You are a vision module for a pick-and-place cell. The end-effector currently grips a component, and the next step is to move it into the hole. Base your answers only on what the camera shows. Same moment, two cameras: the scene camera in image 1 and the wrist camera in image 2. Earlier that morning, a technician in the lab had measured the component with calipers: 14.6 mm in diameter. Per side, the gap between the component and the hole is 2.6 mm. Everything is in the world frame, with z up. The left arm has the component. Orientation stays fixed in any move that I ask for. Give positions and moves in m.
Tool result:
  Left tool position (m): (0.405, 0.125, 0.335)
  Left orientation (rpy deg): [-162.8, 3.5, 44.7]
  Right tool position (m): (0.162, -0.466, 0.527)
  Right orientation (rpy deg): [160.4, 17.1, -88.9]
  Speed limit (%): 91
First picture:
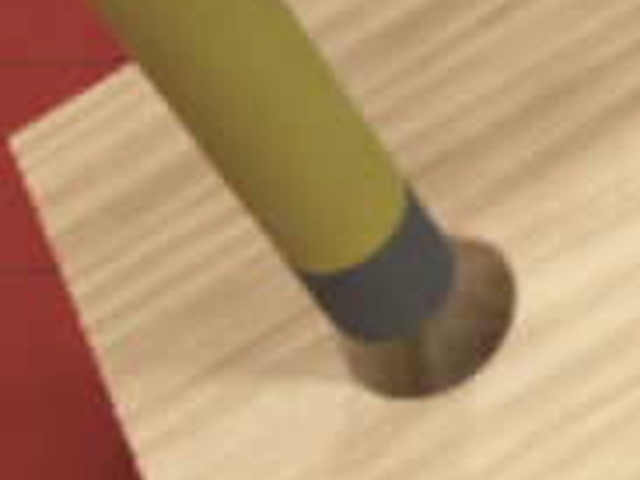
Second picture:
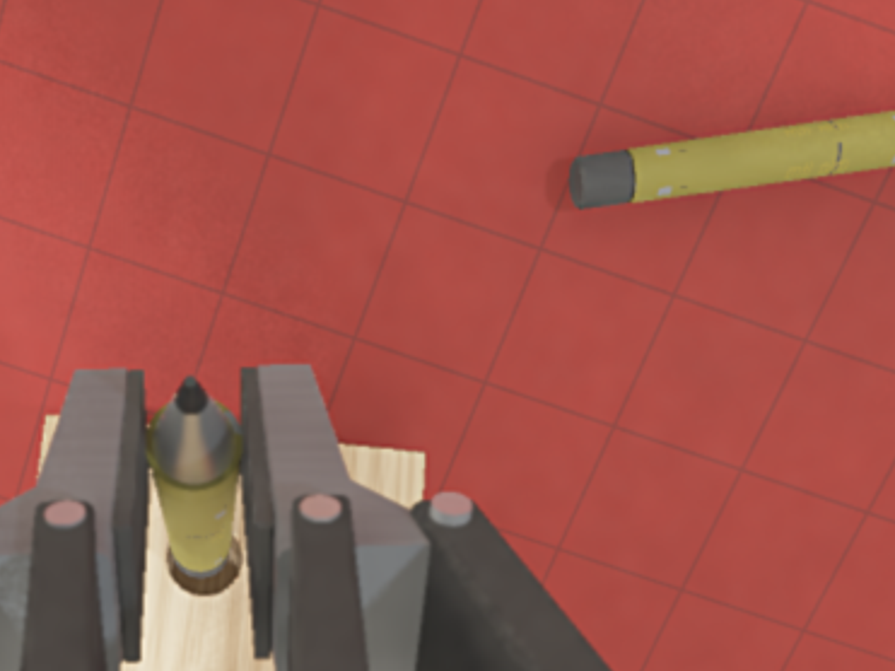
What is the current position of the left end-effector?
(0.405, 0.125, 0.335)
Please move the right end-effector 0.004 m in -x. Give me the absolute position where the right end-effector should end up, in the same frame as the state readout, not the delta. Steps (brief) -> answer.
Now at (0.162, -0.466, 0.527)
Move by (-0.004, 0.000, 0.000)
x: 0.162 - 0.004 = 0.158
y: -0.466 + 0.000 = -0.466
z: 0.527 + 0.000 = 0.527
Answer: (0.158, -0.466, 0.527)
